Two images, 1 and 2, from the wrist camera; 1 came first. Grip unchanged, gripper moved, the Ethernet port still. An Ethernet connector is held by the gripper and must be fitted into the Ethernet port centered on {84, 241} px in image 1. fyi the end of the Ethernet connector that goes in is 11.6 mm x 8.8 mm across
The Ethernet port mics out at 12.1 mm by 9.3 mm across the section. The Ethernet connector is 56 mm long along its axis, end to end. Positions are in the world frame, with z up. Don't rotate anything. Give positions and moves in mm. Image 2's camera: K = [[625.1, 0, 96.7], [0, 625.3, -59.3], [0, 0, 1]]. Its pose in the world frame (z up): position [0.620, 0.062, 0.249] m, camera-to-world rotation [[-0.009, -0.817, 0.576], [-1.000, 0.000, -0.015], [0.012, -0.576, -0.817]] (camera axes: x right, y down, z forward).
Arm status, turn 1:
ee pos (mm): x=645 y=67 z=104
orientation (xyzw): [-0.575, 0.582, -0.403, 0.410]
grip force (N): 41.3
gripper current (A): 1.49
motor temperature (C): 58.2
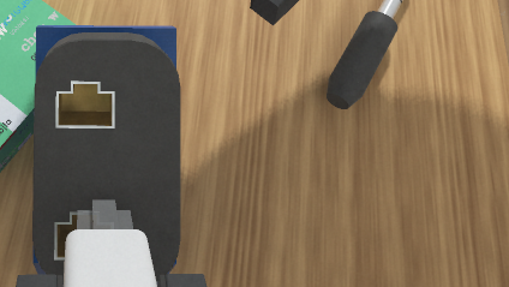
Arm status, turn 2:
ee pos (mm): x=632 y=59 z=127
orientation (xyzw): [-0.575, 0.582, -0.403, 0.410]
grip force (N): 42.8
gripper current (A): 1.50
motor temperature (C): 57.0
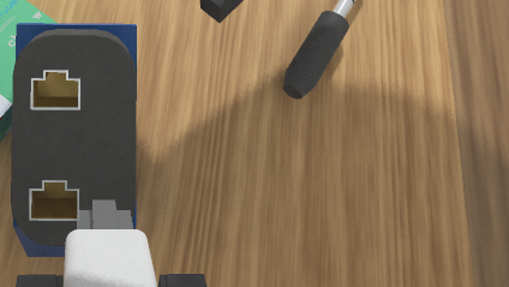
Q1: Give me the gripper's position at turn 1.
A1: x=645 y=67 z=104

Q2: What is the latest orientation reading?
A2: [-0.575, 0.582, -0.403, 0.410]

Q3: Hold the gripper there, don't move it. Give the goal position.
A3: x=632 y=59 z=127
